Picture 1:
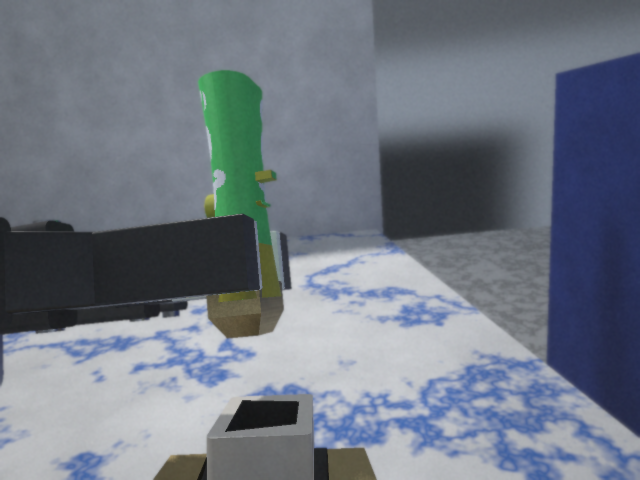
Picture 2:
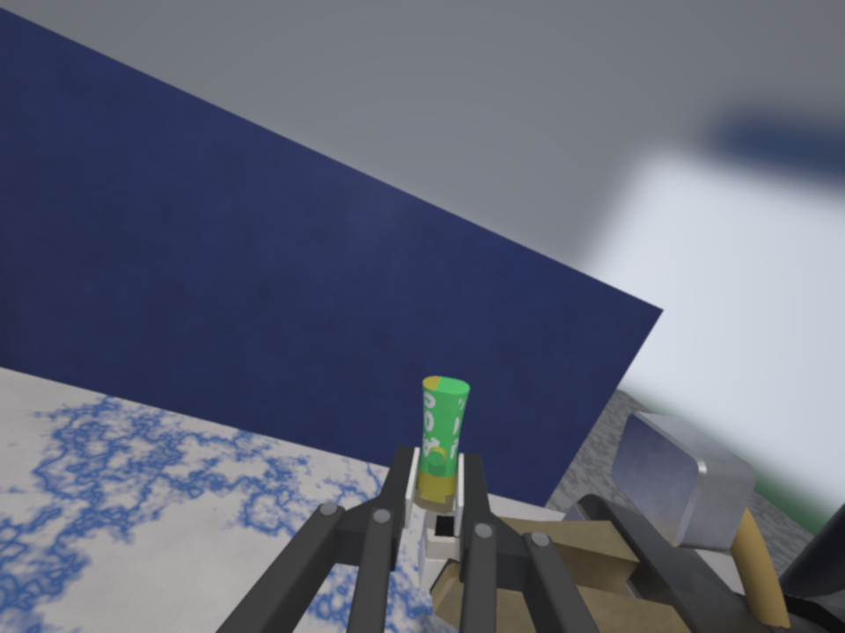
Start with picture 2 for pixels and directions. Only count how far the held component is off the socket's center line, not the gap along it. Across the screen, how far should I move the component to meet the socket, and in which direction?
8.5 mm to the right

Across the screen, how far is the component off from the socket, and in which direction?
8.5 mm to the left

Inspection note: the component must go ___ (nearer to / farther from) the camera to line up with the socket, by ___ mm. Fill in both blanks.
Farther from, 5.7 mm

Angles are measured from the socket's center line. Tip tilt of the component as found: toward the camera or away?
As found, the tip is tilted 5° away from the camera.

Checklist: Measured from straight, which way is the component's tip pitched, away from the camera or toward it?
The tip is pitched 5° away from the camera.

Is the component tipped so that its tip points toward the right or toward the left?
Its tip points toward the right.

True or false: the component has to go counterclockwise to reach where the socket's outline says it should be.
True.

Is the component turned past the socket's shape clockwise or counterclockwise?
clockwise

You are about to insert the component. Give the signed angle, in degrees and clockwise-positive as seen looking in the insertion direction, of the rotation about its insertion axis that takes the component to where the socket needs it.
-18°
